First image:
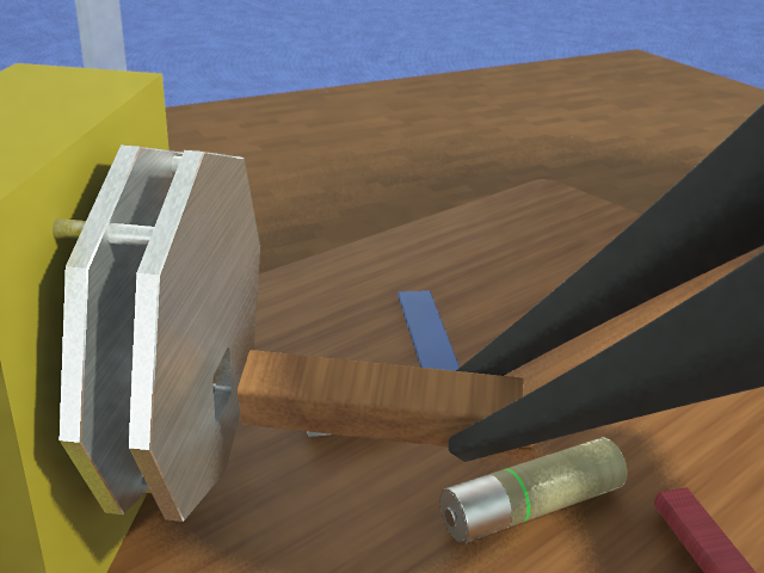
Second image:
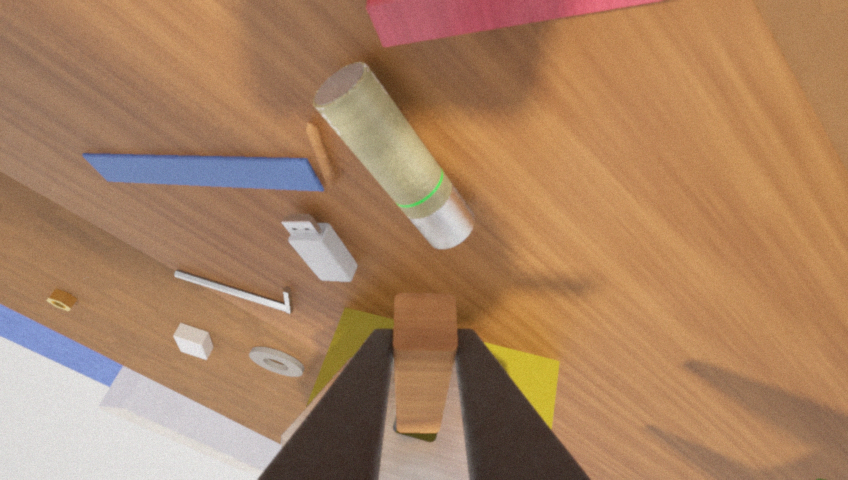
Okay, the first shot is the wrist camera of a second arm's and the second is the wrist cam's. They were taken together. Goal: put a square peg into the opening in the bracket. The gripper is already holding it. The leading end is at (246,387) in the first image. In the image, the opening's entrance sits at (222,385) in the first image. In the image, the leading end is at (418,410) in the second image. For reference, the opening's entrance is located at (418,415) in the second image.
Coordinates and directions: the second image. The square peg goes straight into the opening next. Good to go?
Not yet. Roll the square peg 14.8 degrees clockwise, as seen from its rear end. Then push it straight in.
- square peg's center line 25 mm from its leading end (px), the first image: (327,395)
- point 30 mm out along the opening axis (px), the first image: (319,395)
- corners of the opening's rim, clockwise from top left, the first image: (229,344), (232,392), (215,428), (212,378)
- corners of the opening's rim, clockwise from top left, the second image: (403,388), (445,399), (434,443), (391,431)
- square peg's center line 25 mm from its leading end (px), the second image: (420,390)
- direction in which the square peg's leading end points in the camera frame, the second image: [-0.03, 0.58, 0.82]
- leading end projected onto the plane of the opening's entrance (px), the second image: (418,415)
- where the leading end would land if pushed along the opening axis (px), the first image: (222,384)
